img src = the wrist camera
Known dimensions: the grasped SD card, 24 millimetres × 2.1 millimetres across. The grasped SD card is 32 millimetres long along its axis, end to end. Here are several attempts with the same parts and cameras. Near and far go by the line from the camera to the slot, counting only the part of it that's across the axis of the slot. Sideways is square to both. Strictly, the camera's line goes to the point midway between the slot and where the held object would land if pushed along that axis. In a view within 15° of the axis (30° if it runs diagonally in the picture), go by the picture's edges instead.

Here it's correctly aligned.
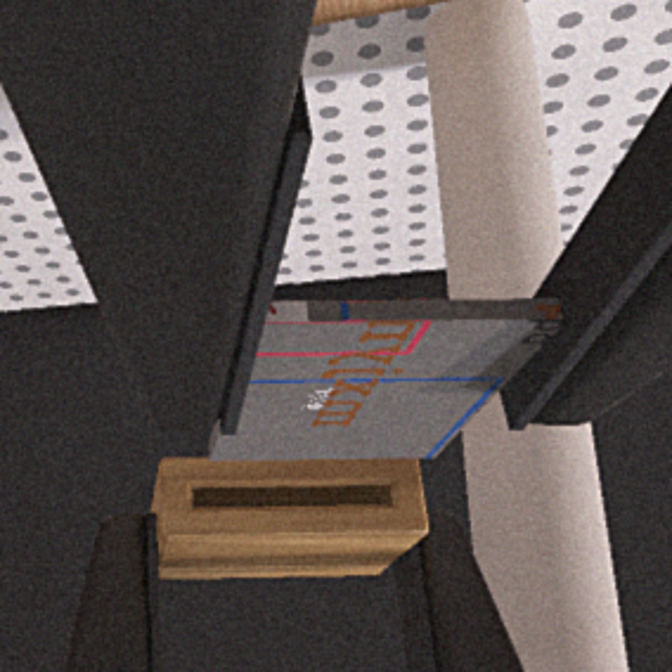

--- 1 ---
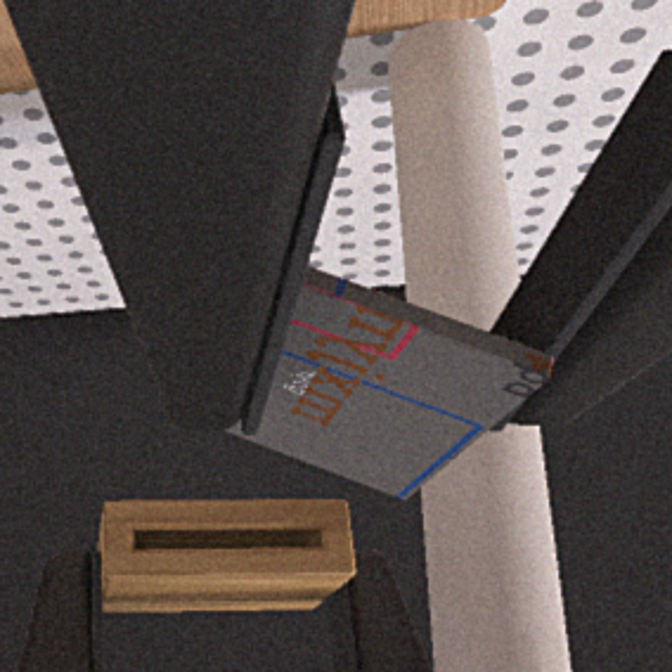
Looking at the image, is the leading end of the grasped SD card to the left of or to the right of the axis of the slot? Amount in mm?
Right, 3.8 mm
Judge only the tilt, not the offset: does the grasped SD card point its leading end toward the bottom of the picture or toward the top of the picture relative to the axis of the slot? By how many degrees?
Down, 0.1 degrees
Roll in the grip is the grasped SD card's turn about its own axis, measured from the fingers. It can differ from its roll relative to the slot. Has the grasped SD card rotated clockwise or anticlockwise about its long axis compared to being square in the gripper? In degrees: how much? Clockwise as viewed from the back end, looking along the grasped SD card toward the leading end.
Clockwise, 22.3 degrees
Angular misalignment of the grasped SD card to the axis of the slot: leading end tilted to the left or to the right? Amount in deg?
Left, 1.6 degrees
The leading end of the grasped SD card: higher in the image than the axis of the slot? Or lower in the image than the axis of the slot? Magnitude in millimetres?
Higher, 2.9 mm
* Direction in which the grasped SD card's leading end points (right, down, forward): [-0.08, 0.40, 0.91]
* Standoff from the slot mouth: 25.0 mm

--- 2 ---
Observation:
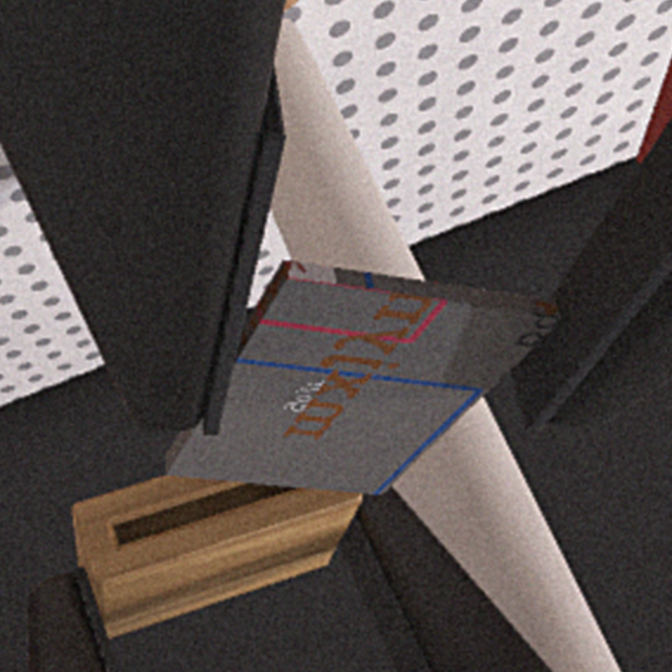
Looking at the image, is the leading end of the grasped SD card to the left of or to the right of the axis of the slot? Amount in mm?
Right, 5.3 mm
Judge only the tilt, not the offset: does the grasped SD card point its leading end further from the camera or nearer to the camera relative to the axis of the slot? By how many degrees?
Nearer, 8.6 degrees
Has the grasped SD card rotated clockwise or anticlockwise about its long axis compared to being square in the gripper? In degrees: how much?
Anticlockwise, 0.3 degrees
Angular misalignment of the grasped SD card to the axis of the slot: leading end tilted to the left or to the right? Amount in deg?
Left, 12.7 degrees
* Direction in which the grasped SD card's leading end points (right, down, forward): [-0.25, 0.54, 0.80]
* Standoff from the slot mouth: 9.7 mm

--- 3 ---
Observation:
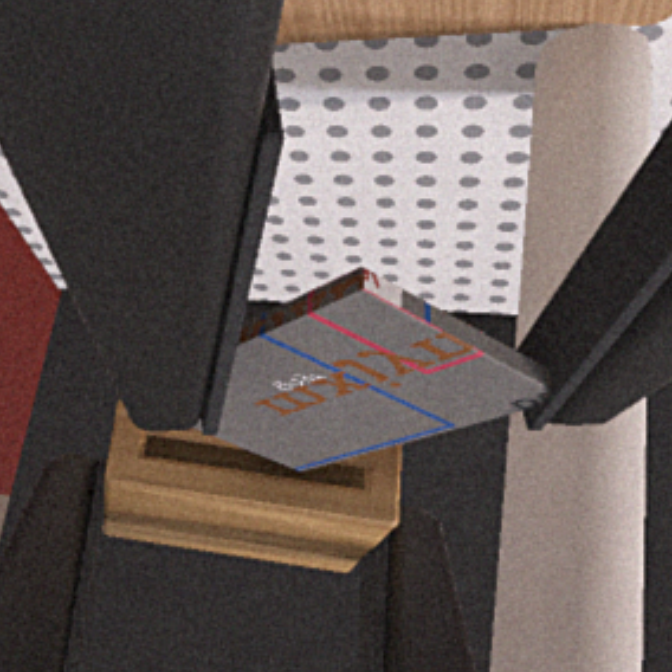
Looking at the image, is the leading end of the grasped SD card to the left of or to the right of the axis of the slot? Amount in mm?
Left, 5.2 mm
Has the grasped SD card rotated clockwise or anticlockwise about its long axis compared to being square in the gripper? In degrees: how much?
Clockwise, 11.6 degrees
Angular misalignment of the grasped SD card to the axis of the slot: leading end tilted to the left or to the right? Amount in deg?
Left, 31.2 degrees
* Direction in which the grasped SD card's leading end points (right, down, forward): [-0.55, 0.26, 0.79]
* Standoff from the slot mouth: 6.9 mm

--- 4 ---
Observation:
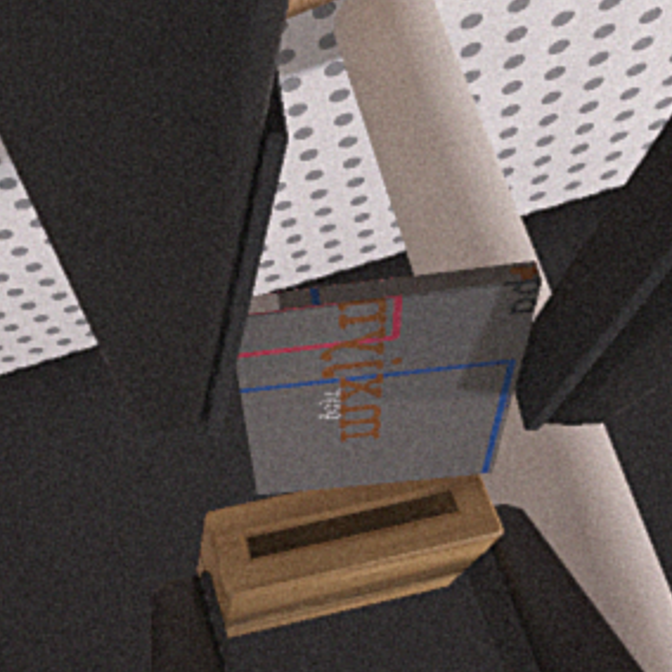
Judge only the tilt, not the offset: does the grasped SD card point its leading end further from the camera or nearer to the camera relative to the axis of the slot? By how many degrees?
Nearer, 0.9 degrees
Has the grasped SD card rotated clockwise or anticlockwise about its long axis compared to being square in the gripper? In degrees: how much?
Clockwise, 1.1 degrees
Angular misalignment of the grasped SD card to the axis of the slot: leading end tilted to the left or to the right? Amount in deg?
Right, 11.5 degrees
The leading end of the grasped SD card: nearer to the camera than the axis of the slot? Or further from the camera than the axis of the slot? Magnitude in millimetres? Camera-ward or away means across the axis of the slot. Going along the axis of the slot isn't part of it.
Further, 1.9 mm
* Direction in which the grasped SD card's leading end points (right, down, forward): [0.19, 0.54, 0.82]
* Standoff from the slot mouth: 9.4 mm

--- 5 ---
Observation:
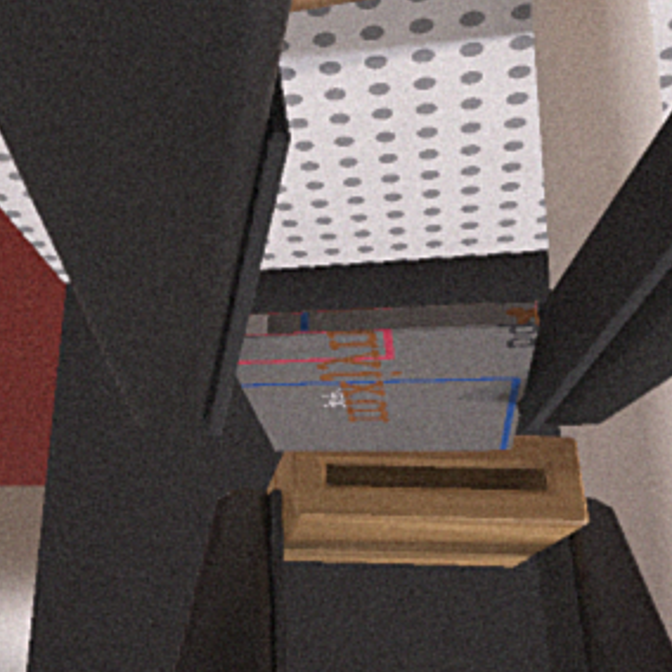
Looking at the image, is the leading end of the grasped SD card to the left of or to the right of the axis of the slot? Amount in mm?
Left, 6.7 mm
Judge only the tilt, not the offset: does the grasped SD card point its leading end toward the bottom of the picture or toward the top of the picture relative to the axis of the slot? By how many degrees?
Up, 0.8 degrees
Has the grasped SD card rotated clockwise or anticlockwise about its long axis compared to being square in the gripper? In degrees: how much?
Clockwise, 6.3 degrees
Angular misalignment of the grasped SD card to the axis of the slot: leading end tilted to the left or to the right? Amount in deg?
Right, 15.9 degrees
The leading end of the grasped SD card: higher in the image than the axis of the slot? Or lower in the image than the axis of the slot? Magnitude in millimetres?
Higher, 1.8 mm
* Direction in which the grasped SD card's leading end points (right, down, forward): [0.29, 0.35, 0.89]
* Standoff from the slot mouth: 6.4 mm

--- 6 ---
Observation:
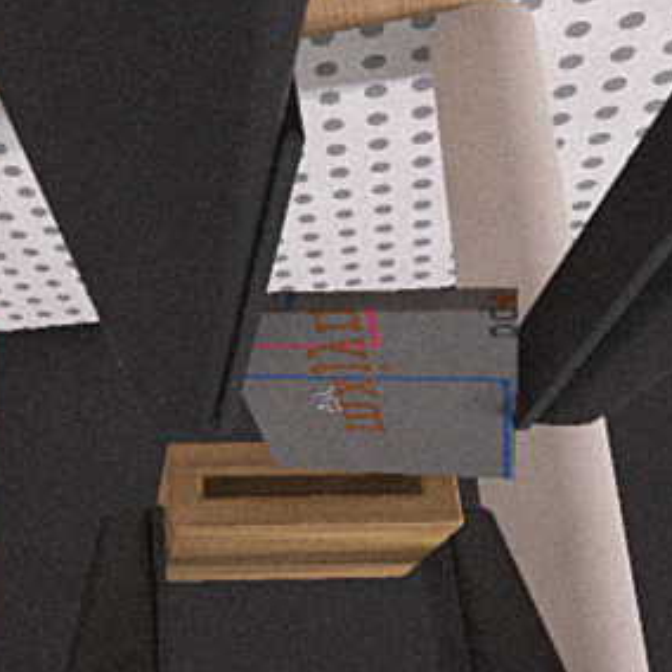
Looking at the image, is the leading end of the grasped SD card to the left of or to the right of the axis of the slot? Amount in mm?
Right, 6.9 mm
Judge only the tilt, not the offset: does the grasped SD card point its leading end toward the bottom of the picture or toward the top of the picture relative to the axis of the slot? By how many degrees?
Down, 4.5 degrees
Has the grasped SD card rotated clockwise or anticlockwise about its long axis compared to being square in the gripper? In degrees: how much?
Clockwise, 13.1 degrees
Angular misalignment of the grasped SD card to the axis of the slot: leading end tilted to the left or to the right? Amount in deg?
Right, 20.1 degrees
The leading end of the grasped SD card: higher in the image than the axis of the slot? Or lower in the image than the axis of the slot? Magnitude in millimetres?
Lower, 0.1 mm
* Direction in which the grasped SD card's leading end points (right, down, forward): [0.32, 0.47, 0.82]
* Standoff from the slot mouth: 6.2 mm

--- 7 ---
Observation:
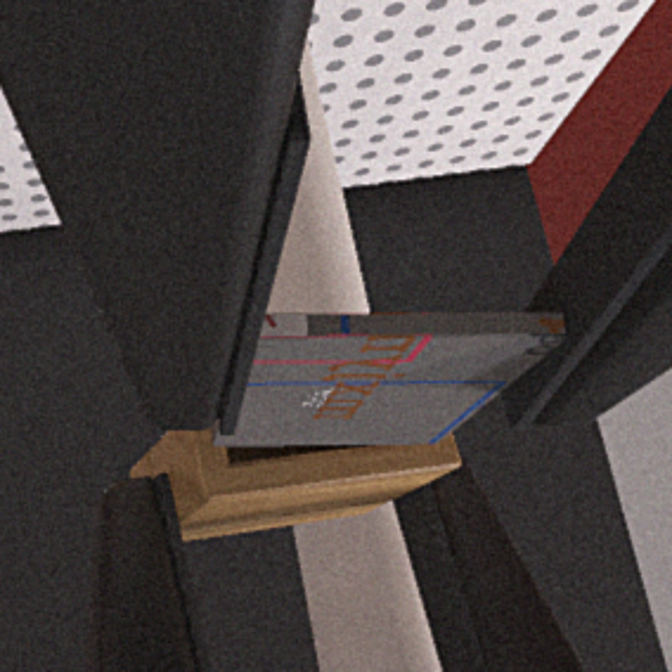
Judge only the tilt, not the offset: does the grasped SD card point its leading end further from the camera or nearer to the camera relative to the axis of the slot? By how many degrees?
Further, 14.0 degrees
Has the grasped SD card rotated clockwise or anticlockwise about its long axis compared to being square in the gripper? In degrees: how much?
Clockwise, 0.6 degrees
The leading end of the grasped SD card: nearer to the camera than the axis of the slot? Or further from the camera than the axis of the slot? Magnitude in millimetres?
Nearer, 2.5 mm
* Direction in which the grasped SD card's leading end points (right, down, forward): [-0.01, 0.32, 0.95]
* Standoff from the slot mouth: 3.2 mm
